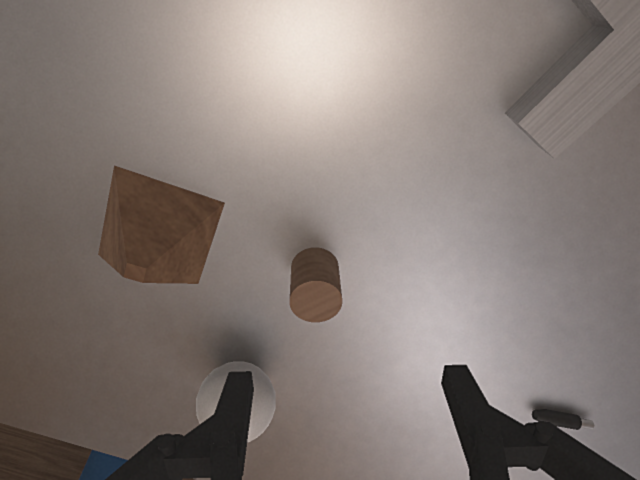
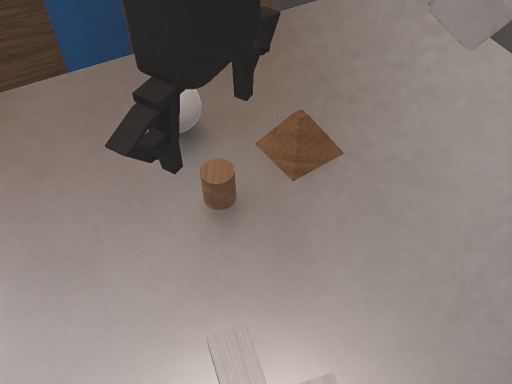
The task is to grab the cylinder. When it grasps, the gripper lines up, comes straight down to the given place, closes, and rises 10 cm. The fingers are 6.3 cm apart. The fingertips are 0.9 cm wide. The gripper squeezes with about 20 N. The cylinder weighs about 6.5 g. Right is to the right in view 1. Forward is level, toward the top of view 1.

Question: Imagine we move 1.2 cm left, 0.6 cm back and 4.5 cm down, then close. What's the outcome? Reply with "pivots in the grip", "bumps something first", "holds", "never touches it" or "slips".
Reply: never touches it
